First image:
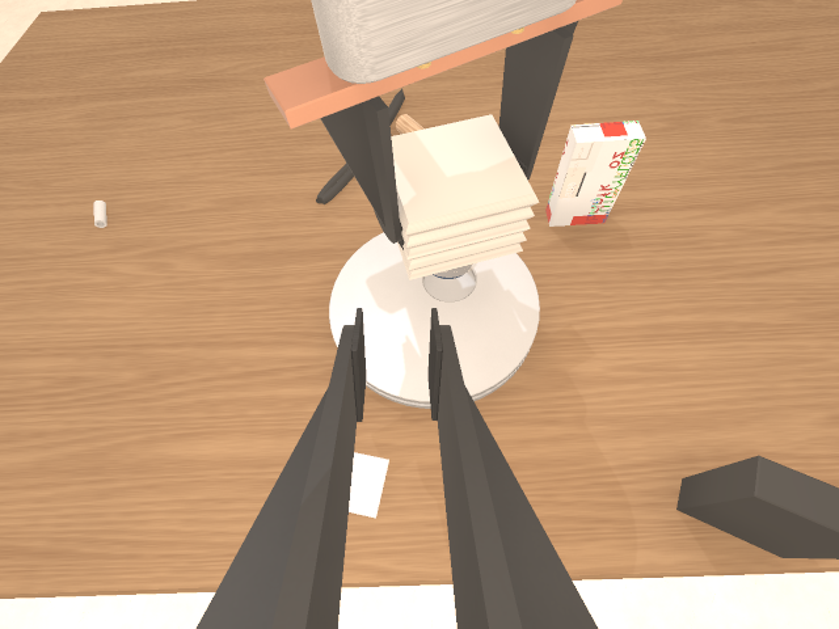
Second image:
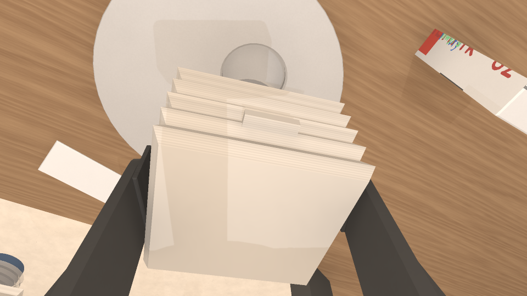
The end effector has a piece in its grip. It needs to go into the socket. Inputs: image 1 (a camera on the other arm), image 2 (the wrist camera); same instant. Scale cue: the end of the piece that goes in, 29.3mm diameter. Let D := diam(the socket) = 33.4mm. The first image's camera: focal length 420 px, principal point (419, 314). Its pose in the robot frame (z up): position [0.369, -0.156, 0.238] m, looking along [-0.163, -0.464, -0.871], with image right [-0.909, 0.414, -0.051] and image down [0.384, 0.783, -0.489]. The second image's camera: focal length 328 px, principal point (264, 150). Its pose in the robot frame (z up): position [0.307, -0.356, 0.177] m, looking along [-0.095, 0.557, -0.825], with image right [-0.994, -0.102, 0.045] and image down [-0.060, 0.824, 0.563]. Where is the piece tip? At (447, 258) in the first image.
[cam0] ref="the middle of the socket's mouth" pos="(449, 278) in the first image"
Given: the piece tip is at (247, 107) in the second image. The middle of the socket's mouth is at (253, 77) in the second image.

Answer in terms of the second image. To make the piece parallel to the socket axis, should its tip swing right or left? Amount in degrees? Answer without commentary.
0°
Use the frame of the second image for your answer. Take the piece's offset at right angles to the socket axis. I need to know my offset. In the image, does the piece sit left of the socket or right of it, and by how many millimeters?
Left of it, 3.7 mm
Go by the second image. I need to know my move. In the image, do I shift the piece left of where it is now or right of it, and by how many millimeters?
Right of it, 3.7 mm
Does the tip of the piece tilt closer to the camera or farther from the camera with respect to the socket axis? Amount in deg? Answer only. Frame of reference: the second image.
closer, 3°
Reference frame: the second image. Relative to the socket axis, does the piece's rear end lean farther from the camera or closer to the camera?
farther
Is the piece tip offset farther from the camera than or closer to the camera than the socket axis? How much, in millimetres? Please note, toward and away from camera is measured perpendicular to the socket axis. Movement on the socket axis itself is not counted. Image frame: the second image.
farther, 3.5 mm
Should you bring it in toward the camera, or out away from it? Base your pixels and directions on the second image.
In toward the camera
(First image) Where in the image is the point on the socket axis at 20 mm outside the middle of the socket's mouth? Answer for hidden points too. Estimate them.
(449, 259)
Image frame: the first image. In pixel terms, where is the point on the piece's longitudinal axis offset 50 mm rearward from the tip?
(451, 198)
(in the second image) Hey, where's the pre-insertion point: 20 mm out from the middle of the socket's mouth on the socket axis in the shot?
(254, 93)
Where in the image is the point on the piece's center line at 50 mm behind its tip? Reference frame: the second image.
(247, 180)
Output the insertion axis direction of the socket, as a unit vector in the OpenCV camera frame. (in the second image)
[-0.04, -0.56, 0.83]
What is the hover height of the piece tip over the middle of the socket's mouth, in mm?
27.5 mm
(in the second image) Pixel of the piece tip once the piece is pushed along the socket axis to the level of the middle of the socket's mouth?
(247, 83)
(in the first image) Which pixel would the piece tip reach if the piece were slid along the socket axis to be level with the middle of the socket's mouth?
(447, 284)
